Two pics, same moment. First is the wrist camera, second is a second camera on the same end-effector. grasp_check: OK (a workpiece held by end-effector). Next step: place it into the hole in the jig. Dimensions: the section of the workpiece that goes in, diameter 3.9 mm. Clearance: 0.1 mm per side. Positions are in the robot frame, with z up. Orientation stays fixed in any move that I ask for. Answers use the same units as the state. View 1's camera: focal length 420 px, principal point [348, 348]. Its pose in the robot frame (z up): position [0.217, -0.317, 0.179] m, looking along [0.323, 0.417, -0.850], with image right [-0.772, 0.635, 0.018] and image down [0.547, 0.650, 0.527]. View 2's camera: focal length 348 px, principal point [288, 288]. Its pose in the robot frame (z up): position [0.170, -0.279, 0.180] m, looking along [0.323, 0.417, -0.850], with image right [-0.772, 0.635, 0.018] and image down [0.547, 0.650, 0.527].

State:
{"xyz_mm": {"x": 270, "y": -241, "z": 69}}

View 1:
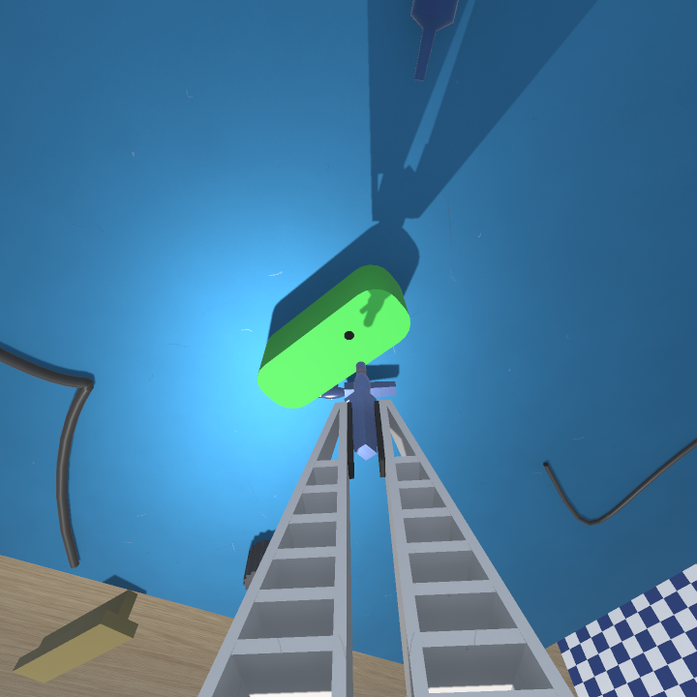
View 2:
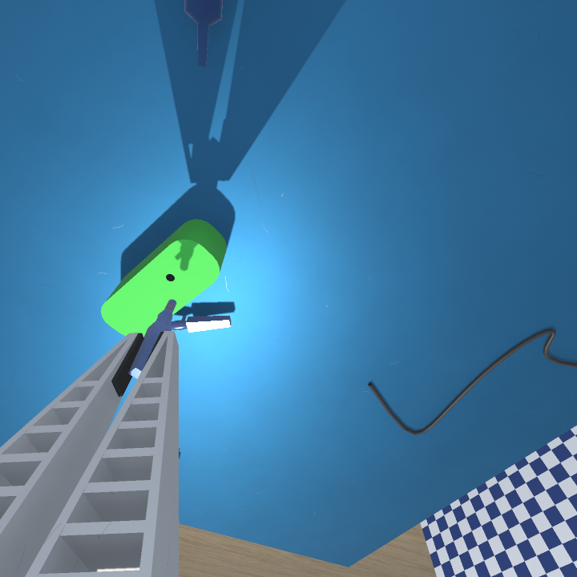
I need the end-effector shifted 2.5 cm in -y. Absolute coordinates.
{"x": 270, "y": -266, "z": 69}
